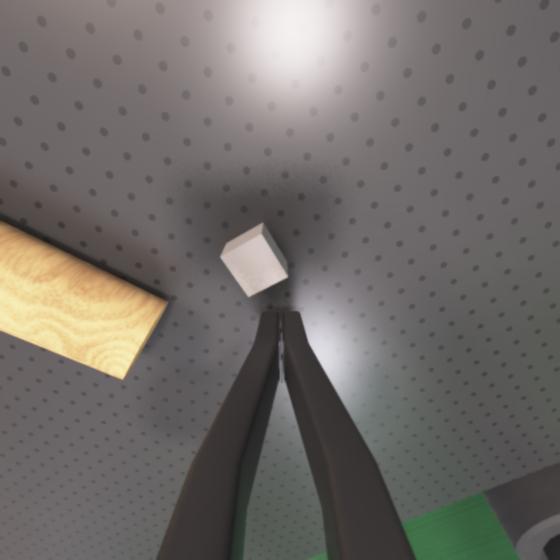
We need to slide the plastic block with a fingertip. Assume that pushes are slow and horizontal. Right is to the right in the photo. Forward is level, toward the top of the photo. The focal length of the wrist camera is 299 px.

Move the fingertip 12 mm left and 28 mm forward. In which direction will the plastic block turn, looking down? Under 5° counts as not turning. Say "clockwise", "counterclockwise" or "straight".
clockwise

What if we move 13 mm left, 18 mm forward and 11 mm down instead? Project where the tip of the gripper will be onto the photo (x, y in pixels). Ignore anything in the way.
(255, 287)

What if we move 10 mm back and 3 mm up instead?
(281, 349)

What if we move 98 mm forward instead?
(281, 103)
